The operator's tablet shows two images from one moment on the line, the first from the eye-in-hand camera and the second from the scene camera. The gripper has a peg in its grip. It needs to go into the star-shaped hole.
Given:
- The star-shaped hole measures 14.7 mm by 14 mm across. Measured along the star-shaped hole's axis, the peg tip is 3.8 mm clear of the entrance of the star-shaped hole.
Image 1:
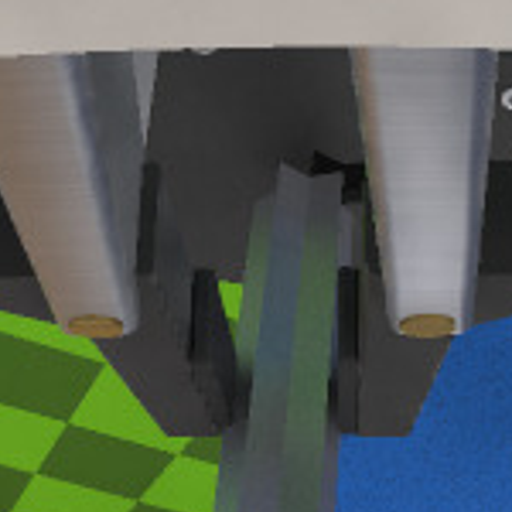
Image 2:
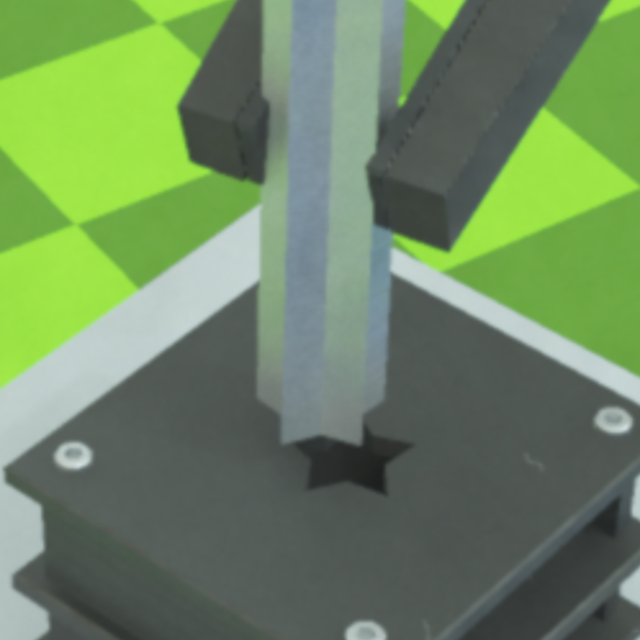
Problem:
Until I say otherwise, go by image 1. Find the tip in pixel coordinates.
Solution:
(306, 198)

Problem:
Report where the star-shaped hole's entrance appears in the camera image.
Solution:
(336, 184)

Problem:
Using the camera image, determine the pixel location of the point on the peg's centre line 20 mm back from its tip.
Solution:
(295, 305)

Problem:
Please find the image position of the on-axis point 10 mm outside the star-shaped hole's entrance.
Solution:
(335, 237)

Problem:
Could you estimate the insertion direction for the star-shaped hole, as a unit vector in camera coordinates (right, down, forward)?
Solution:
[0.02, -0.84, 0.54]

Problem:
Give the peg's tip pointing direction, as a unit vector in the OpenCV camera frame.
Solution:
[0.05, -0.80, 0.59]

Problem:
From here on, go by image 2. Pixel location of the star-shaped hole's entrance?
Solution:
(349, 454)

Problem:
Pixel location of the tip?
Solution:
(320, 411)

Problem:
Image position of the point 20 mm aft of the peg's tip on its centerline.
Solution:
(326, 261)

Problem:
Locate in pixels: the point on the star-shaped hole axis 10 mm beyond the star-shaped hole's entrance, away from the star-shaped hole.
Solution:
(352, 387)

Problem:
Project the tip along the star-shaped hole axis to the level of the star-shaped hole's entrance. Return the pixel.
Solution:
(319, 436)

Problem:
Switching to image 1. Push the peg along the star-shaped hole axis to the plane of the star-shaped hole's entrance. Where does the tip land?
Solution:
(307, 178)

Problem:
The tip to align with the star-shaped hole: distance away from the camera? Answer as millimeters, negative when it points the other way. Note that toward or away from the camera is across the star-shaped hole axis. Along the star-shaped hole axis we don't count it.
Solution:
1

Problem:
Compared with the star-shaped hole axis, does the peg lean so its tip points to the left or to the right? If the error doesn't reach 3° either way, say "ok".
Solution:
ok

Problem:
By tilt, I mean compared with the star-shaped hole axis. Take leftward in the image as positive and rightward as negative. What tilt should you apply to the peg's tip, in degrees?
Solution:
2°

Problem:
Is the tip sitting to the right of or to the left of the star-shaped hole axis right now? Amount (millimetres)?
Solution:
4 mm left

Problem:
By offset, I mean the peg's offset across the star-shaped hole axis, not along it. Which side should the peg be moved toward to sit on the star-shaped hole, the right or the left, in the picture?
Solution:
right

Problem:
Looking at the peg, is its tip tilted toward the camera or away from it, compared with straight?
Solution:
away

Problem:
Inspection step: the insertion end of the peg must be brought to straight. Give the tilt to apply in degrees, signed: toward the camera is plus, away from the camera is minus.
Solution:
4°

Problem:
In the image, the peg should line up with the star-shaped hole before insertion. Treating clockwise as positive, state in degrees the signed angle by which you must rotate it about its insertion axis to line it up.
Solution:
+4°

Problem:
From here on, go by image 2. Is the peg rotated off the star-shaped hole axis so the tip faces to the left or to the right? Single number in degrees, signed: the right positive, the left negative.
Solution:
0
